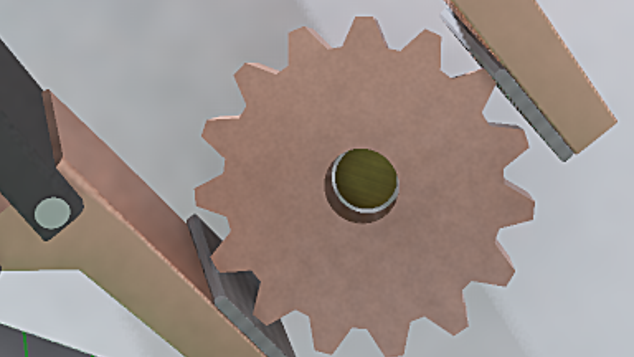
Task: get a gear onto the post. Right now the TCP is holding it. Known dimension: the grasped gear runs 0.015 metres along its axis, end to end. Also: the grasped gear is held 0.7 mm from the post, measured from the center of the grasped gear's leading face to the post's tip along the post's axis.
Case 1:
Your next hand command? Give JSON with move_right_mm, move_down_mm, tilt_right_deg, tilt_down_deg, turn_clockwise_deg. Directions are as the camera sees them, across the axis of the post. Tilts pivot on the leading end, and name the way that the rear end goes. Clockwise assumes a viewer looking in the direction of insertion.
{"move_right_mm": -0.1, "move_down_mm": 0.1, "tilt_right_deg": 0, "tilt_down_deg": 0, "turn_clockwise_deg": 0}
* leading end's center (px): [366, 177]
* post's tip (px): [366, 177]
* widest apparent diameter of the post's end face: 63 px
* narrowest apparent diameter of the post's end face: 61 px
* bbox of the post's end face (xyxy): [335, 146, 397, 209]
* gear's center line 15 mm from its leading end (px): [361, 186]
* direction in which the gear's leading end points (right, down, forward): [0.16, 0.08, 0.98]
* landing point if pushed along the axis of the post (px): [366, 177]
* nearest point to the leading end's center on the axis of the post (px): [365, 178]
